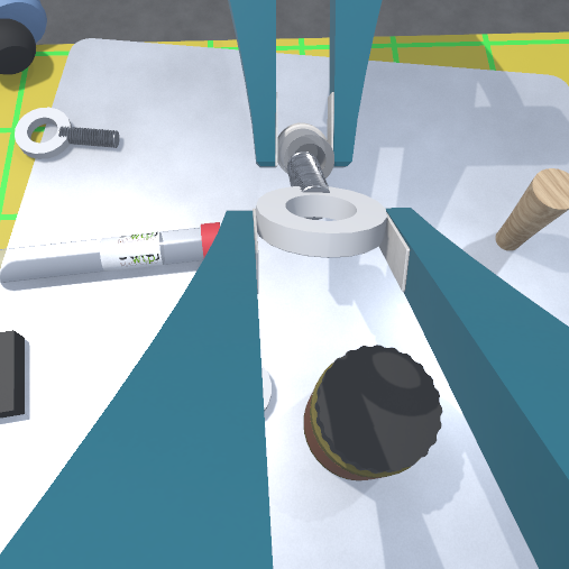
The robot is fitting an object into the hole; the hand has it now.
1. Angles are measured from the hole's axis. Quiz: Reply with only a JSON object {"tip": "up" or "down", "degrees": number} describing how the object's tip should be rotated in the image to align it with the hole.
{"tip": "down", "degrees": 9}
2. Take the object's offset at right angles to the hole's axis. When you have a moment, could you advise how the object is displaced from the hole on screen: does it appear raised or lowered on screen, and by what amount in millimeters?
Lowered, 1.3 mm
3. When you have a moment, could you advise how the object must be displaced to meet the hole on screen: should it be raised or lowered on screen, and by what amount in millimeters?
Raised, 1.3 mm
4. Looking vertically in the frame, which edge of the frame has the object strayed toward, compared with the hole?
The bottom edge
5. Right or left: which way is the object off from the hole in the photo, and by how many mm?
Left, 2.5 mm
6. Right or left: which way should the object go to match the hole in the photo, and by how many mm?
Right, 2.5 mm
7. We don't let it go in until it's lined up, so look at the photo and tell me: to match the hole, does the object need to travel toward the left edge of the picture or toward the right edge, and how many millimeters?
Toward the right edge, 2.5 mm
